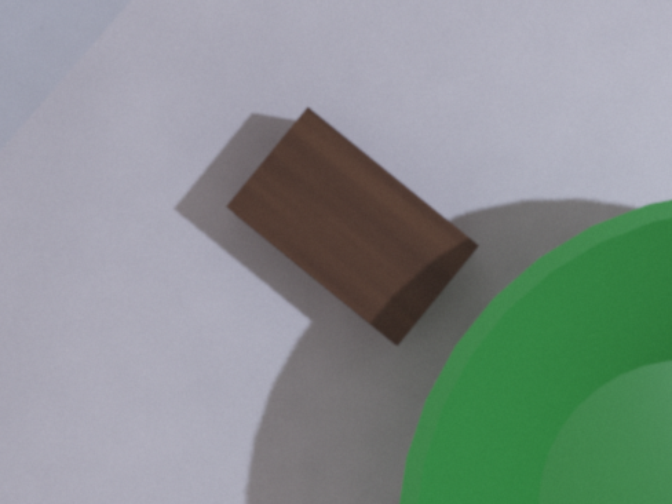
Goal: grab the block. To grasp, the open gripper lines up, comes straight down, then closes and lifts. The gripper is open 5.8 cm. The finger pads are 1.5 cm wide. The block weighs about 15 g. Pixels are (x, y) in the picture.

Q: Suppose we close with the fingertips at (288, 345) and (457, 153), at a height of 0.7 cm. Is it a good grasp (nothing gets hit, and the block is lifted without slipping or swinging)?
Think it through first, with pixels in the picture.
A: Way in: clear.
The fingers overlap it by 1.2 cm from their tips.
Width at the pads: 2.8 cm
Once gripped, the pads press on it head-on.
Weight: about 15 g
Center of mass: (352, 229), 0.6 cm horizontally from the middle of where it's gripped
The pads can hold that.
Answer: Yes.
